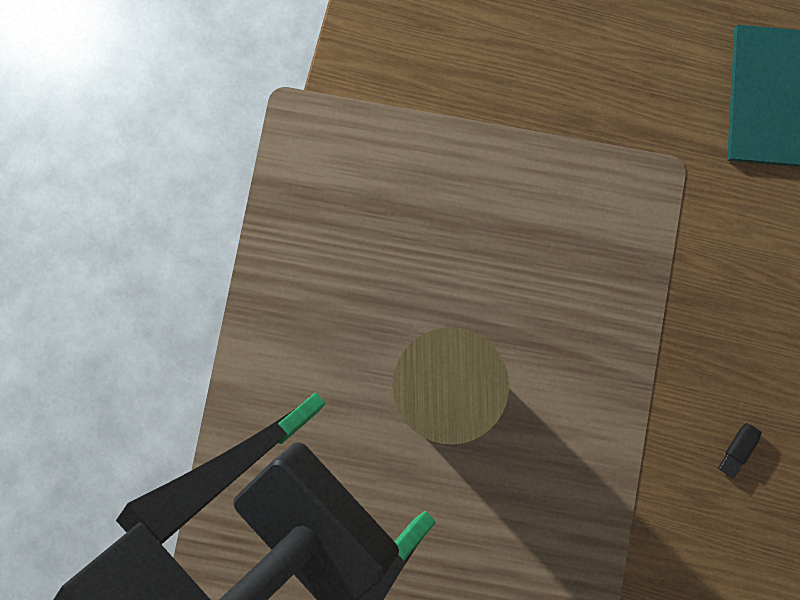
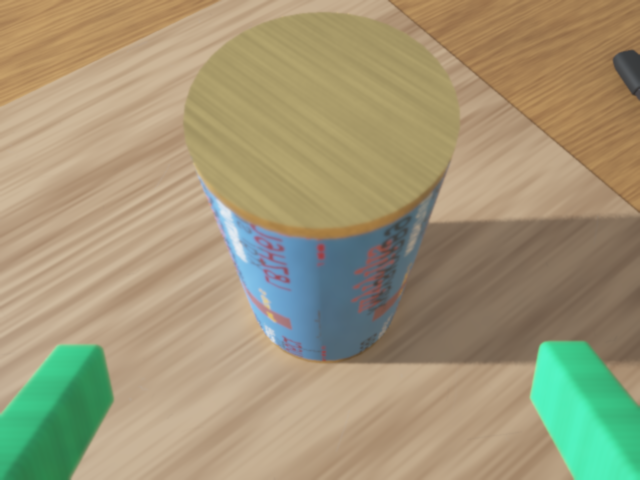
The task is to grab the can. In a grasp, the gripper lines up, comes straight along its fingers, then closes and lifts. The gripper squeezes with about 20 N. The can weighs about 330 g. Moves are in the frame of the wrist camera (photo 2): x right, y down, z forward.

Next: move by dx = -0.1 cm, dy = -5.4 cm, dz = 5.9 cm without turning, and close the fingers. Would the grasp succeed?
Yes

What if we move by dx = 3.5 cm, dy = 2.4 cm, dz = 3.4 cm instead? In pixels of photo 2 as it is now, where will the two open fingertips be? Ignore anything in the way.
(297, 432) and (614, 431)

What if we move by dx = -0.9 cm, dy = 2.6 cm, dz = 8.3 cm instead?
(181, 384) and (410, 383)

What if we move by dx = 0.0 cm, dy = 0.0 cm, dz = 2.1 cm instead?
(146, 350) and (496, 348)

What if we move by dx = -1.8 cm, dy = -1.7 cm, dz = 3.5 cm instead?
(97, 273) and (408, 271)
